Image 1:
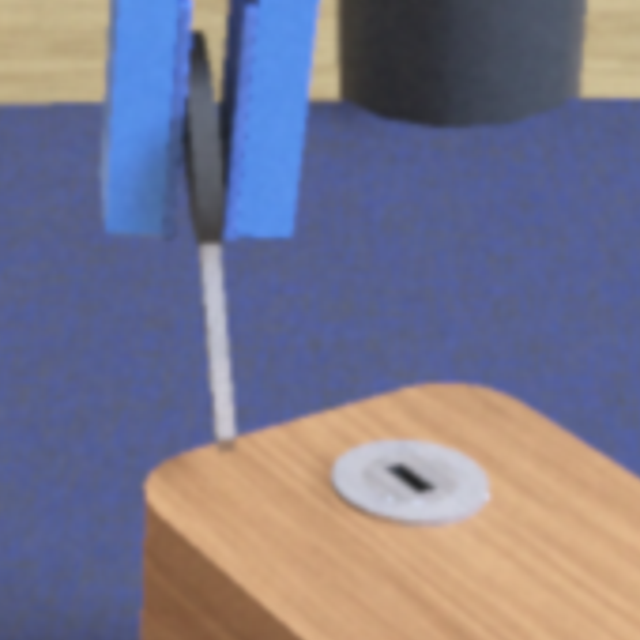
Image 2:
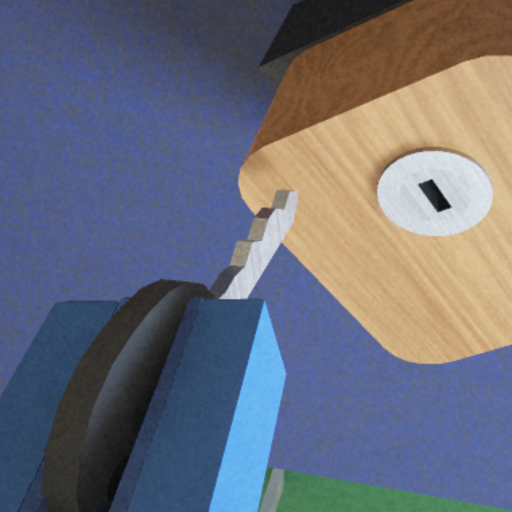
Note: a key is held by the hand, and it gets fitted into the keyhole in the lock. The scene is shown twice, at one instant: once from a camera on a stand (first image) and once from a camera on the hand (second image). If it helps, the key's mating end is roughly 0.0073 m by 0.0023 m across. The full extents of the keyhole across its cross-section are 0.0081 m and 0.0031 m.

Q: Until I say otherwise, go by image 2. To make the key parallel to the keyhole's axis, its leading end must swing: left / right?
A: Left

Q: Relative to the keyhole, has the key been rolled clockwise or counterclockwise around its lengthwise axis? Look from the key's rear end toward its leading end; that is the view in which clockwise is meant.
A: Clockwise

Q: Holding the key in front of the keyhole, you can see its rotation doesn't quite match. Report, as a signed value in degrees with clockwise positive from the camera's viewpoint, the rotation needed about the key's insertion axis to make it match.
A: -28.1 degrees

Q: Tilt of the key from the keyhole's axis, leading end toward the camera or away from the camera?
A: Away

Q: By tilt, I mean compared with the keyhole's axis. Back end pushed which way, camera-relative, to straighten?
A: Away from the camera.

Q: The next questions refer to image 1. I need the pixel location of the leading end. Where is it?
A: (225, 449)

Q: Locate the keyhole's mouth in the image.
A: (410, 478)

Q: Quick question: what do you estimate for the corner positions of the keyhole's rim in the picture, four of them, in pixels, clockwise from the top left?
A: (383, 468), (401, 462), (437, 488), (419, 494)

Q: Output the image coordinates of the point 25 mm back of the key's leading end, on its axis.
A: (210, 273)

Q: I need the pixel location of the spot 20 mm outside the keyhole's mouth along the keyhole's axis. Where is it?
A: (424, 348)

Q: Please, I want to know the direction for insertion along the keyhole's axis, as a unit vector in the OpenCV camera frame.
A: [-0.02, 0.84, 0.55]

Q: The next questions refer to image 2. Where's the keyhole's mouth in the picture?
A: (435, 195)

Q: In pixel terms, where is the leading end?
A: (291, 195)

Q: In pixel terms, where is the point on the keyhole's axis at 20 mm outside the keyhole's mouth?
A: (429, 283)

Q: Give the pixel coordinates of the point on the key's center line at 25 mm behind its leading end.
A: (225, 294)

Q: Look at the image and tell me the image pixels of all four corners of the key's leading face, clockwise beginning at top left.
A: (284, 189), (297, 190), (297, 200), (285, 199)

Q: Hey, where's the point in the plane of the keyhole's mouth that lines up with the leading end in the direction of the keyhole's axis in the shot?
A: (295, 182)

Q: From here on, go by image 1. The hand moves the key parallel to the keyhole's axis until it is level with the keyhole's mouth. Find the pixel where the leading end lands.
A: (224, 471)

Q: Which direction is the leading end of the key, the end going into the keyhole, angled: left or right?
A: right
